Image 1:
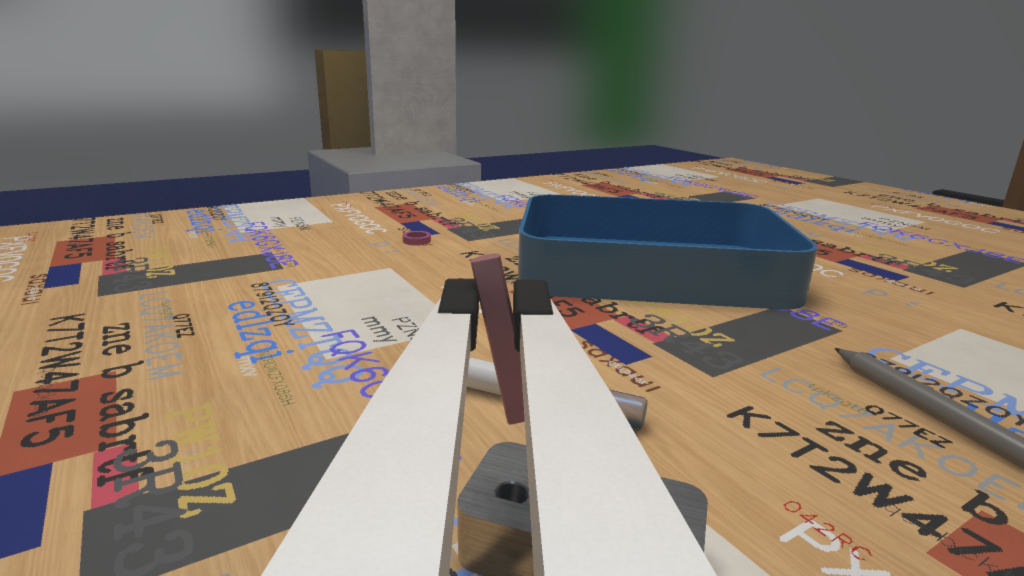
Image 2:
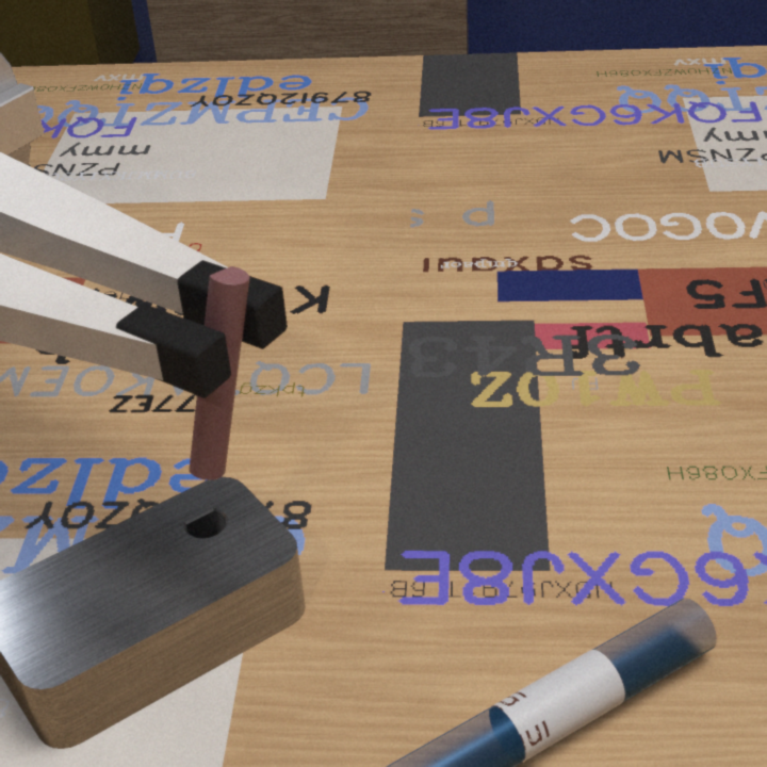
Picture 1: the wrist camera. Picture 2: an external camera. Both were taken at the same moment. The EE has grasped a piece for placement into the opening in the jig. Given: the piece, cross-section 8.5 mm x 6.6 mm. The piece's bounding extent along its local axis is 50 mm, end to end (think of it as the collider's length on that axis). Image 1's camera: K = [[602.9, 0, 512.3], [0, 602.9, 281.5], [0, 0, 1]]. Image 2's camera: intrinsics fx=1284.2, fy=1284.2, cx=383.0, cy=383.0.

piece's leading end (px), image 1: (521, 419)
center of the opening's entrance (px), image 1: (512, 492)
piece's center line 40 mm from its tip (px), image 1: (492, 290)
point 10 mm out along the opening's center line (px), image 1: (512, 464)
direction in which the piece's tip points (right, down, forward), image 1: [0.20, 0.95, 0.24]
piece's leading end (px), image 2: (206, 469)
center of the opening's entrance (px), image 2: (205, 522)
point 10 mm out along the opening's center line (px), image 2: (199, 492)
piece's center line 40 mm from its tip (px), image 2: (224, 314)
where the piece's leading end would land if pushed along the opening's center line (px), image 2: (219, 537)
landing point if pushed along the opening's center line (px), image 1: (519, 479)
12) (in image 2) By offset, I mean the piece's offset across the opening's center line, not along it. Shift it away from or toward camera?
Away
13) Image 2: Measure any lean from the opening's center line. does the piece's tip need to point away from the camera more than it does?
yes
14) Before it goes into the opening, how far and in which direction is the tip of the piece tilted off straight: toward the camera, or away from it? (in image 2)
4° toward the camera
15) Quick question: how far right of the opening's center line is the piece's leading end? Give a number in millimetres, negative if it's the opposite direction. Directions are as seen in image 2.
2.5
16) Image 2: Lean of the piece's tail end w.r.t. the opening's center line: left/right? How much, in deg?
right, 14 deg
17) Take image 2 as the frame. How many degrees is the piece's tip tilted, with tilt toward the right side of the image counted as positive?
-14°
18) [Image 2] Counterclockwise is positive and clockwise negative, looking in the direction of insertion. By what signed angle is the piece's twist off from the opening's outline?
+21°
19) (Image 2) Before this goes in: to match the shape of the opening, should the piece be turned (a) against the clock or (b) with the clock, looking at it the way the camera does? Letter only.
b
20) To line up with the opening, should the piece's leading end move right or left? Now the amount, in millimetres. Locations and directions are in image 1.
left, 2.0 mm
